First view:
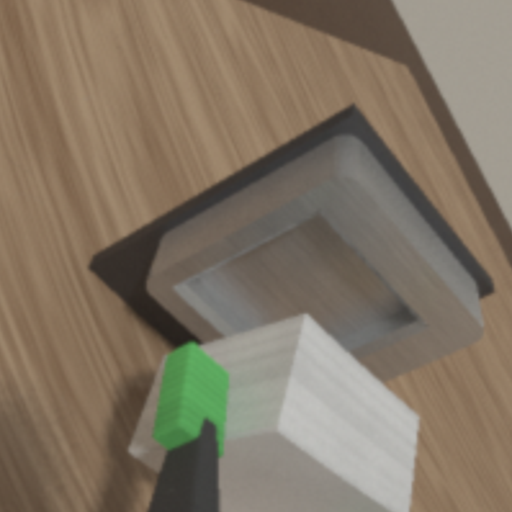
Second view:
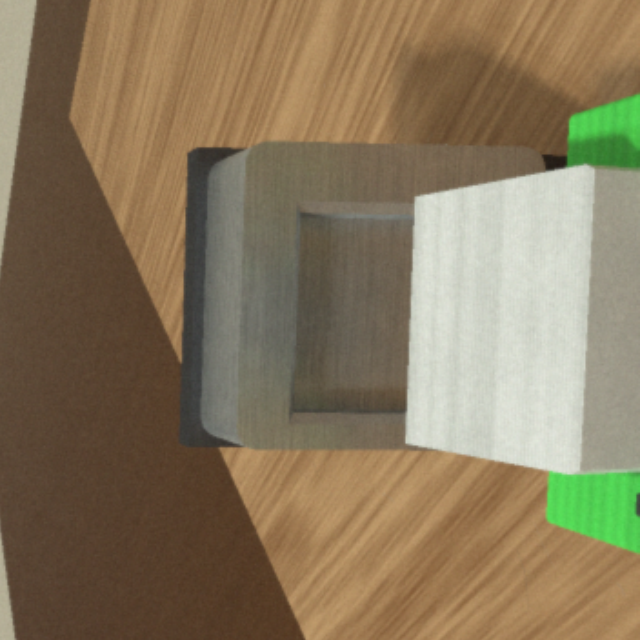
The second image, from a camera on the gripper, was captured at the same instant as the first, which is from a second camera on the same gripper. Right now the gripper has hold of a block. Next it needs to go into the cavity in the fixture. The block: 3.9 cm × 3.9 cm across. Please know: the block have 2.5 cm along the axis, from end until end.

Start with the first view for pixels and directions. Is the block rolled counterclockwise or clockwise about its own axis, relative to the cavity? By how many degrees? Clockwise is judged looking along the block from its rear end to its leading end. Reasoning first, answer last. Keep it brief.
Across its leading end, its midline runs from x=231, y=336 to x=343, y=429
Matched to the cavity, that would run from x=231, y=336 to x=343, y=429
So it's rolled about 0°
Answer: 0°
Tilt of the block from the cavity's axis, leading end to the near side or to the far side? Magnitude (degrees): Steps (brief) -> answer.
If it were straight, the block would be seen about 52° from end-on
It's seen about 59° from end-on
Its rear end leans 59 - 52 = 7° to the far side, so its leading end points to the near side
Answer: 7° to the near side
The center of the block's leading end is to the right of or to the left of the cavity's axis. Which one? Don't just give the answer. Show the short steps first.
Leading end at x=291, y=387, cavity at x=301, y=310
Gap along the axis ≈ 24.4 mm
Pushed straight in, it lands at x=298, y=306
Its miss has a component of 3.4 px left
Scale that way ≈ 4.26 px/mm
Offset = 3.4 / 4.26 = 0.8 mm
Answer: Left
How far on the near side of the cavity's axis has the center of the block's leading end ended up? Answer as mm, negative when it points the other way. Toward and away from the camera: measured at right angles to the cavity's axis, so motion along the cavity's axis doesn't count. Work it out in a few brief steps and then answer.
The first view: leading end at x=291, y=387, cavity at x=301, y=310
The second view: leading end at x=505, y=322, cavity at x=400, y=314
Let g be the gap along the axis, d the offset away from the first view's camera, and s the offset to the right in the first view
s ≈ -0.8 mm
In the first view it looks 16.7 mm out along the axis: 0.71 g + 0.7 d = 16.7
In the second view it looks 1.3 mm across the axis (down is positive): -0.74 d - 0.67 s = 1.3
Solving: g = 24.5 mm, d = -1.0 mm
Answer: +1.0
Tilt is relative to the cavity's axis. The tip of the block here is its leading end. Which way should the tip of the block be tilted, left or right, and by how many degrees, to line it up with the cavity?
Left, 7 degrees
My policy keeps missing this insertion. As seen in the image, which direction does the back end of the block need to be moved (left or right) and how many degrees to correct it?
Right, 7 degrees
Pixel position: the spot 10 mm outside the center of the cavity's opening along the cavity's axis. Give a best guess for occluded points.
x=298, y=341
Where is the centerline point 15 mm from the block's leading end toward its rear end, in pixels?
x=276, y=447
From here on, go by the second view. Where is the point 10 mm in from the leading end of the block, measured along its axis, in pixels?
x=572, y=322
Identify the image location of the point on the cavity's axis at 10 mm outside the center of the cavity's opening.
x=439, y=314
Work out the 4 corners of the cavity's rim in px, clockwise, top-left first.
x=306, y=211, x=502, y=215, x=492, y=415, x=299, y=414
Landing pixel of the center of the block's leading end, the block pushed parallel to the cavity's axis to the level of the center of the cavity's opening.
x=400, y=321
